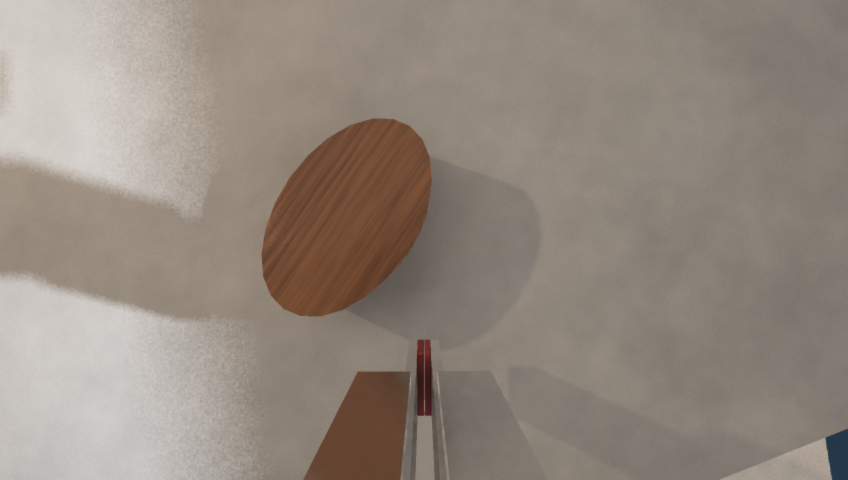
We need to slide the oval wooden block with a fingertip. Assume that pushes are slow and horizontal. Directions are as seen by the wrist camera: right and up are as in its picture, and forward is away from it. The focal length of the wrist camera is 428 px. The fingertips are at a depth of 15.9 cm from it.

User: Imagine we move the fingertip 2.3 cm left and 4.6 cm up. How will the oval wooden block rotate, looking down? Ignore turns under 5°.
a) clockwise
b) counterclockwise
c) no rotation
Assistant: c

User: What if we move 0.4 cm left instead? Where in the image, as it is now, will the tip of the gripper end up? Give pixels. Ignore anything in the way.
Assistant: (413, 367)

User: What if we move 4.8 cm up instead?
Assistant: (424, 237)

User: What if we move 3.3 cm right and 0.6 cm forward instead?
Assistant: (510, 362)

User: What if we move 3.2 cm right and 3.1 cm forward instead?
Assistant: (495, 346)

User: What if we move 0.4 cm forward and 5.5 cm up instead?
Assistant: (424, 220)

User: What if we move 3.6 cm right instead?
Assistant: (520, 367)
